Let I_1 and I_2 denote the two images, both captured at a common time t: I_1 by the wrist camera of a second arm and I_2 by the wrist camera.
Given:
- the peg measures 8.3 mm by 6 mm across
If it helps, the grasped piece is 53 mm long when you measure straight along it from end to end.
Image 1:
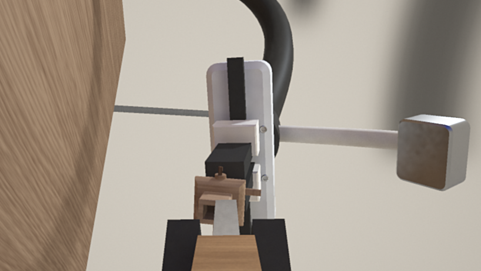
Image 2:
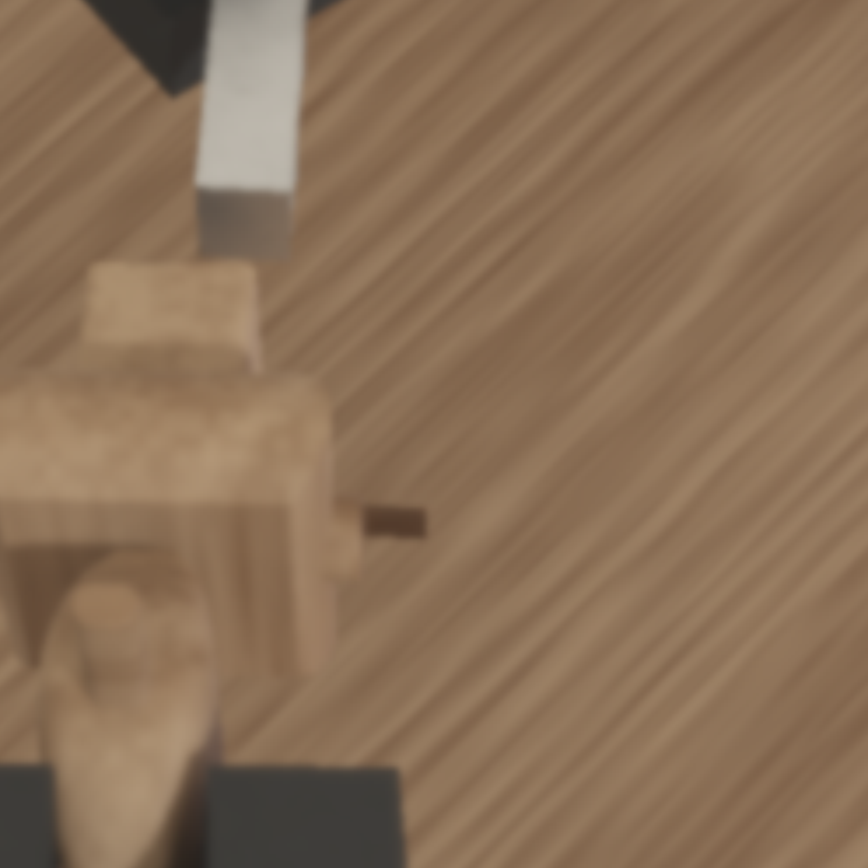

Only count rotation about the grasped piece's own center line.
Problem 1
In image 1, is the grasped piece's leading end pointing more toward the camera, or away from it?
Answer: Toward
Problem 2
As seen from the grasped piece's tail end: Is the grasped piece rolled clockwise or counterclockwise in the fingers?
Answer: Counterclockwise
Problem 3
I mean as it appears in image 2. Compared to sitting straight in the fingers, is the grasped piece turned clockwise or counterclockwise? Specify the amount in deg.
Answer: Counterclockwise, 5.0 degrees
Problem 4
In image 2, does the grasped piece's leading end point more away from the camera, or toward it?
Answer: Away
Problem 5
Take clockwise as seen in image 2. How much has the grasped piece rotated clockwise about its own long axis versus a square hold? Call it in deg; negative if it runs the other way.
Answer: -5.0
